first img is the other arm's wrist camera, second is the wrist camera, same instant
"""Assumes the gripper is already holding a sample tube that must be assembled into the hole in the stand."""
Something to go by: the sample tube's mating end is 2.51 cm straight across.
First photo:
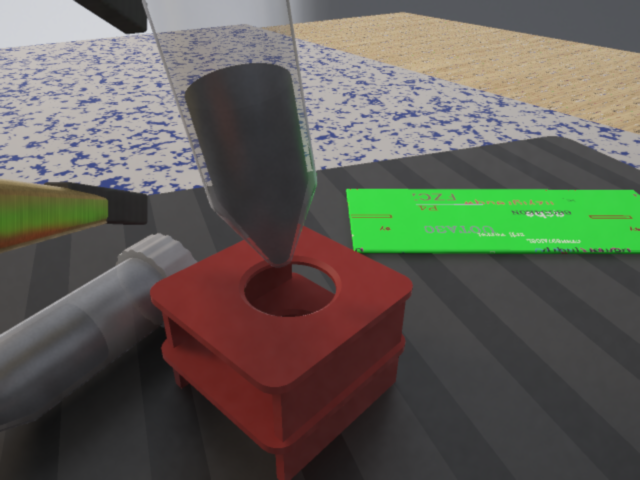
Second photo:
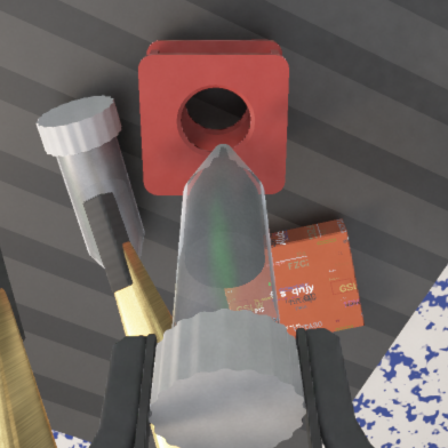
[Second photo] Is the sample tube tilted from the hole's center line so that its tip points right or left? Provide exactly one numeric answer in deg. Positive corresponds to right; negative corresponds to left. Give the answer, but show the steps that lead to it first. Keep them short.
Tip at (223, 151)
50 mm back along its center line: (225, 269)
If it were straight, that would be at (223, 237)
The difference has a component of 2.5 px right
At about 3.89 px/mm, that's 2.5 / 3.89 = 0.6 mm
Its rear end leans asin(0.6 / 50) = 1° that way, so its tip points left
Answer: -1
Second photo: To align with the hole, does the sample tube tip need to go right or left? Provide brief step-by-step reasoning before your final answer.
Tip at (223, 151), hole at (215, 121)
Gap along the axis ≈ 12.3 mm
Pushed straight in, it lands at (223, 136)
Its miss has a component of 7.5 px right
Scale that way ≈ 2.71 px/mm
Offset = 7.5 / 2.71 = 2.8 mm
Answer: left
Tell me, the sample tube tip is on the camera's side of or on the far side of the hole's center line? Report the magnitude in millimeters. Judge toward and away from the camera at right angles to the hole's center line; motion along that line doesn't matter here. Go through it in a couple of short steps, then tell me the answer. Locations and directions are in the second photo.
The second photo: tip at (223, 151), hole at (215, 121)
The first photo: tip at (280, 259), hole at (290, 283)
Let g be the gap along the axis, d the offset away from the second photo's camera, and s the offset to the right in the second photo
s ≈ 2.8 mm
In the second photo it looks 10.0 mm out along the axis: 0.38 g + 0.92 d - 0.02 s = 10.0
In the first photo it looks 6.4 mm out along the axis: 0.8 g - 0.4 d - 0.44 s = 6.4
Solving: g = 12.4 mm, d = 5.8 mm
Answer: far side, 5.8 mm
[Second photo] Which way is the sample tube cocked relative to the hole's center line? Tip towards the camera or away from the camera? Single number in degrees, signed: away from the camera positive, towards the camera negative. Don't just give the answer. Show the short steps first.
If it were straight, the sample tube would be seen about 26° from end-on
It's seen about 38° from end-on
Its rear end leans 38 - 26 = 12° away from the camera, so its tip points towards the camera
Answer: -12
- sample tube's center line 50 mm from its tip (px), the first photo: (234, 71)
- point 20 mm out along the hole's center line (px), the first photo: (288, 221)
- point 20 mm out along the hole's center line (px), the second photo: (215, 145)
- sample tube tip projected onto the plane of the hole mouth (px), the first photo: (281, 297)
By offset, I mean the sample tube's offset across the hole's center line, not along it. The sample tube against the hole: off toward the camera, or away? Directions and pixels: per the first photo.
toward the camera
